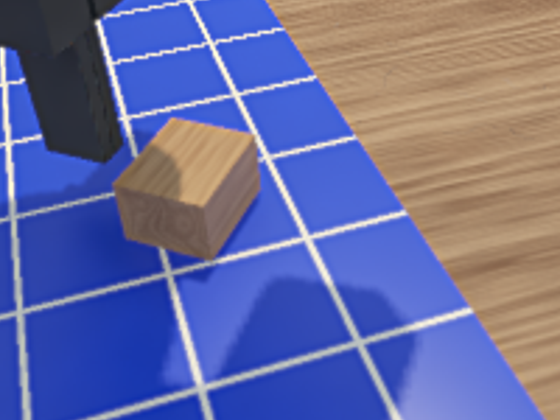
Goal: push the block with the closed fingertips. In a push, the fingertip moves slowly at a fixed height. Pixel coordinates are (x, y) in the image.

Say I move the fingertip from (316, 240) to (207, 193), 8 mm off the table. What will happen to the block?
It slides along with almost no turn.
